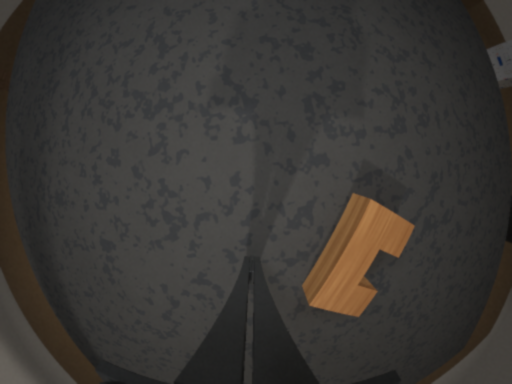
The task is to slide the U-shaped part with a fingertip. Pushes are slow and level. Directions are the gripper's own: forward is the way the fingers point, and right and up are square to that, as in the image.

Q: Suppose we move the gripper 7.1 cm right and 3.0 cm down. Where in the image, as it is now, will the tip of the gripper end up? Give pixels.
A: (337, 291)

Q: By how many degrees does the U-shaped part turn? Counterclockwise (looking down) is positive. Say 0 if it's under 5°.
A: 33
